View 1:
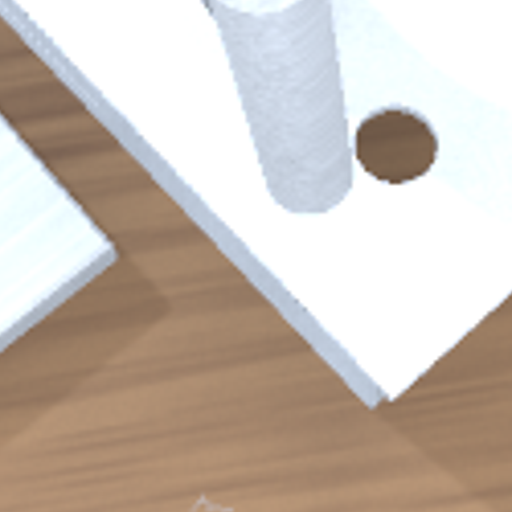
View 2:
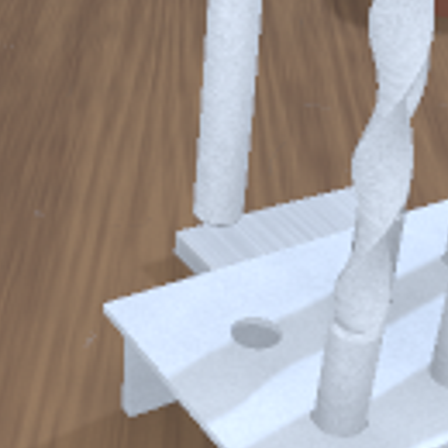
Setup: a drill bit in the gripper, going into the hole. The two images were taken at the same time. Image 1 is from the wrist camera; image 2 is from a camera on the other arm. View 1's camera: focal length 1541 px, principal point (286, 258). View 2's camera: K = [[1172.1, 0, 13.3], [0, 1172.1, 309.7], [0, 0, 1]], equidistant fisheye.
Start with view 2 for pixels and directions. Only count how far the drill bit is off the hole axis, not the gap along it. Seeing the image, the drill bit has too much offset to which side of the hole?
The left
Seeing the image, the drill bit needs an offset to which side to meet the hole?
The right
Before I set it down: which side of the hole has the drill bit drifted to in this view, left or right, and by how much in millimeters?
Left, 8.5 millimeters
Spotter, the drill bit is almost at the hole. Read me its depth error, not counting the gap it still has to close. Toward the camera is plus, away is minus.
-10.5 mm
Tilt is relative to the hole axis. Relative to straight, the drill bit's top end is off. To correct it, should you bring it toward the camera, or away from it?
toward
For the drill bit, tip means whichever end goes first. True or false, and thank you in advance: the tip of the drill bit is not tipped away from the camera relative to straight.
True
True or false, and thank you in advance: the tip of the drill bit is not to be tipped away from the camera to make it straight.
False
